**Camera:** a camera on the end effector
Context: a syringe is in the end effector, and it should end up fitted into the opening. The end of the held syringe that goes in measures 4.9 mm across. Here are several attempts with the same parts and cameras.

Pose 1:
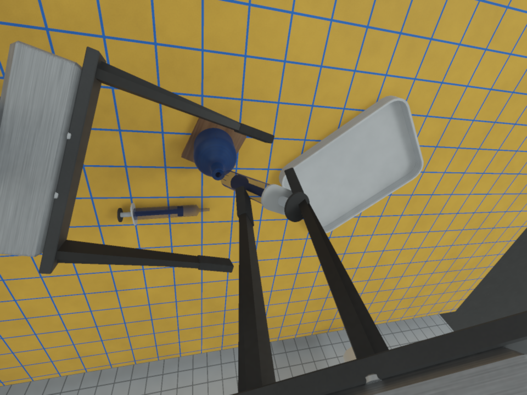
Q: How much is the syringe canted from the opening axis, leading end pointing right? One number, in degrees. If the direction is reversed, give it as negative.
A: -22
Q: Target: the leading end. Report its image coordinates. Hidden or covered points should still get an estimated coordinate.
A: [220, 175]

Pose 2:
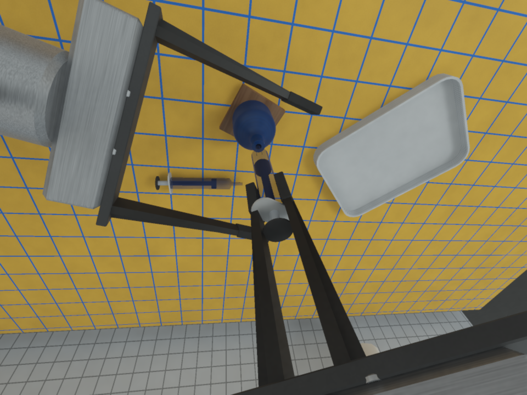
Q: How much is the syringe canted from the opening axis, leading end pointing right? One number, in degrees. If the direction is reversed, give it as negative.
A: 0
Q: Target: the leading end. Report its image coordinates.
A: [257, 147]
